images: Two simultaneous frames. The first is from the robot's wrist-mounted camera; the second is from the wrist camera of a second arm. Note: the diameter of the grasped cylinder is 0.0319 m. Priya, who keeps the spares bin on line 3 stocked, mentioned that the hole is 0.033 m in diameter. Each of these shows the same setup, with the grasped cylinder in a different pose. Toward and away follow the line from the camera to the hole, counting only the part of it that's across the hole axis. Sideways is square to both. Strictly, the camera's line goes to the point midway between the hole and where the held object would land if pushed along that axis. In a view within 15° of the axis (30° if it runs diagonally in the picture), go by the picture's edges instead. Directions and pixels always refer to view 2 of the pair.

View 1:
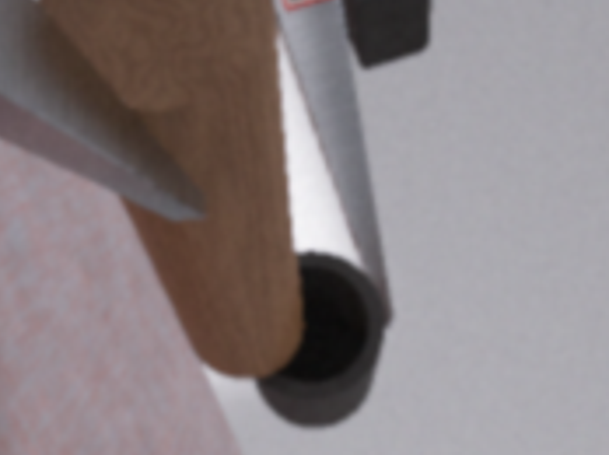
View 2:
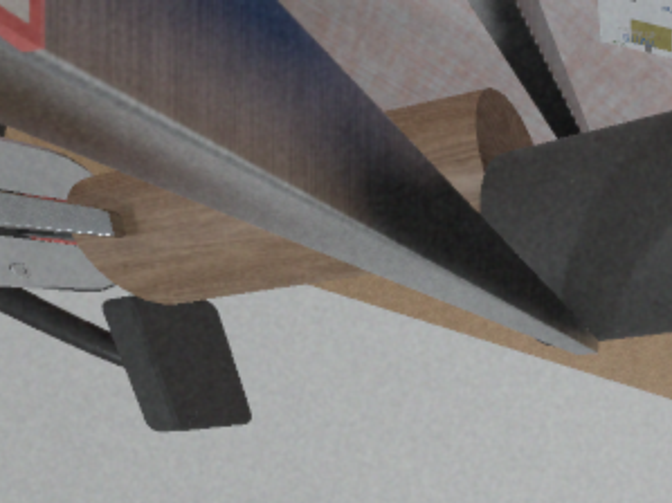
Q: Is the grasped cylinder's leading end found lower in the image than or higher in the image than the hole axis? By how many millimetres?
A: higher, 17 mm

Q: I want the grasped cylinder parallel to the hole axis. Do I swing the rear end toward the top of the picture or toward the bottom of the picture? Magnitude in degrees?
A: down, 2°
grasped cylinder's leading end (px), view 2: [516, 174]

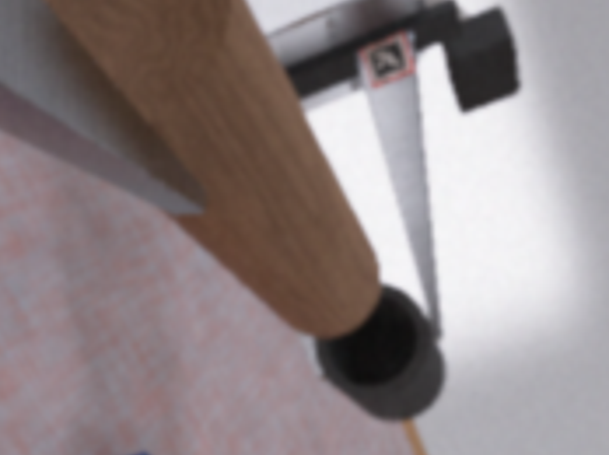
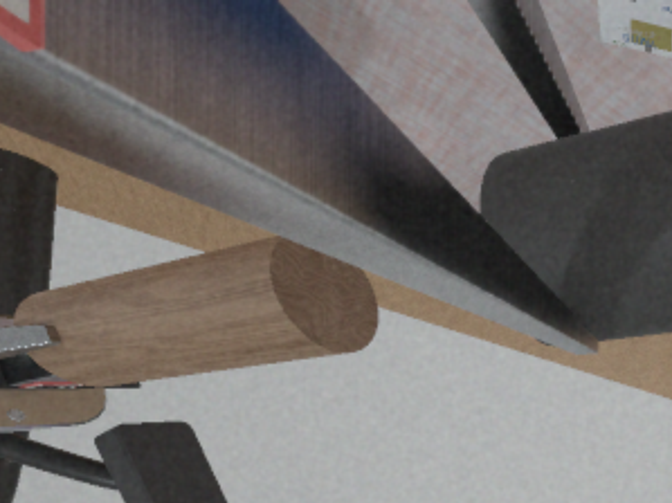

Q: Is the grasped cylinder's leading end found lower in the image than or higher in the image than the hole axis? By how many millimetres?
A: 0 mm

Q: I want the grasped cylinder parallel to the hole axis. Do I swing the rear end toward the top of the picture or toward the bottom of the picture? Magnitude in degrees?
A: 0°
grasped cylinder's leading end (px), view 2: [329, 294]

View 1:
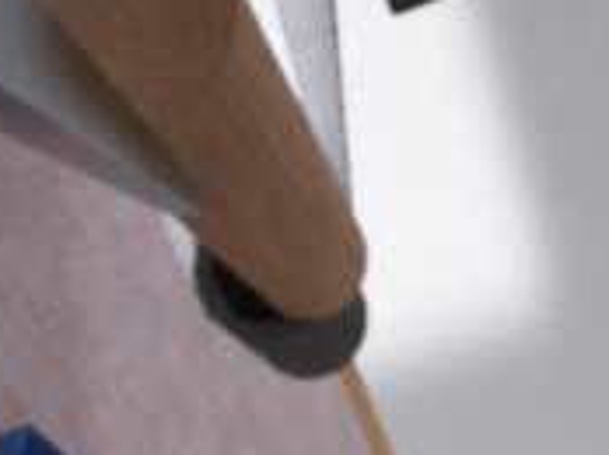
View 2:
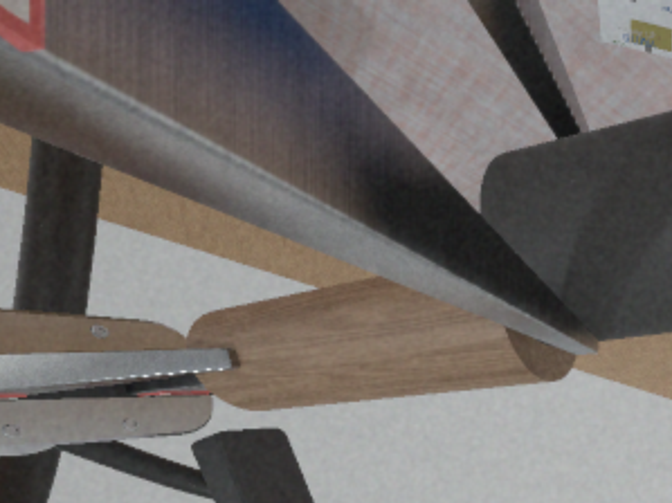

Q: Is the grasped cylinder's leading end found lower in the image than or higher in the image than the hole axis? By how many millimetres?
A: lower, 13 mm

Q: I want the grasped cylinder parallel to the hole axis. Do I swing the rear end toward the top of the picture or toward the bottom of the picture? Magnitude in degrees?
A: up, 1°
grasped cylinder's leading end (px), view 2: [542, 316]

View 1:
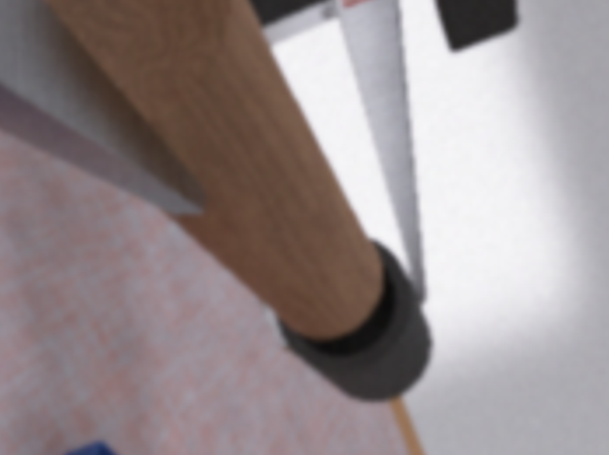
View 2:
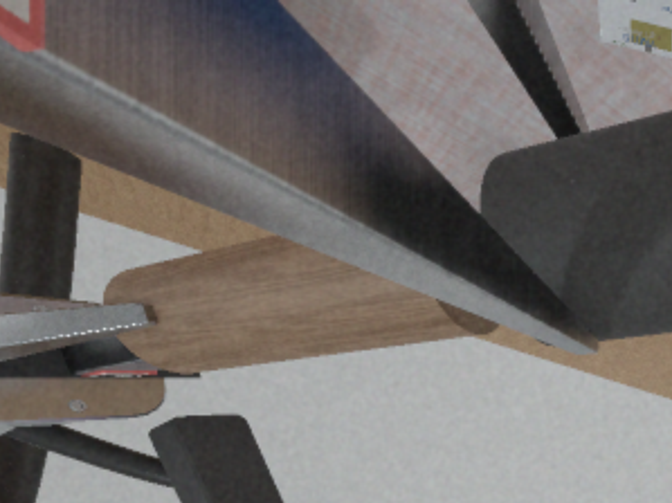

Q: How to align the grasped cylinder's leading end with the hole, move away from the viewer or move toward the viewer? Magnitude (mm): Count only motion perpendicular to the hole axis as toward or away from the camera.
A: 0 mm

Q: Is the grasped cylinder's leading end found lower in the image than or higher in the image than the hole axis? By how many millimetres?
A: 0 mm

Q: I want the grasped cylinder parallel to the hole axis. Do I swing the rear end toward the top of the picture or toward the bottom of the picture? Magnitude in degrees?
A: 0°
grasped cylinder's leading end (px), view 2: [466, 269]

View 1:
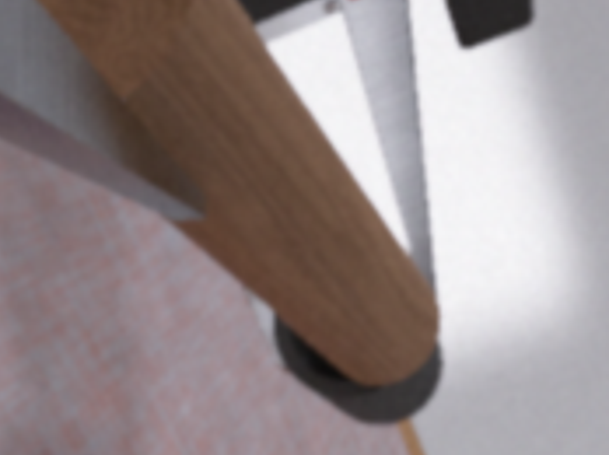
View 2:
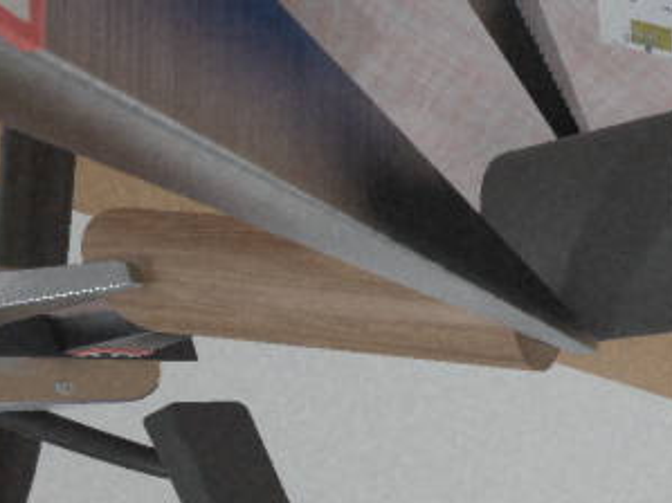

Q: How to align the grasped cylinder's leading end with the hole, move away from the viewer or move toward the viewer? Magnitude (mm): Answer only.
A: toward, 1 mm

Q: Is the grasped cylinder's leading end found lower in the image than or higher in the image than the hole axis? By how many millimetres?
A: lower, 12 mm

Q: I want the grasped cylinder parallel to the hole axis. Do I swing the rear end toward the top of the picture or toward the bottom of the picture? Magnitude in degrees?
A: down, 12°
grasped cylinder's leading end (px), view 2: [540, 308]
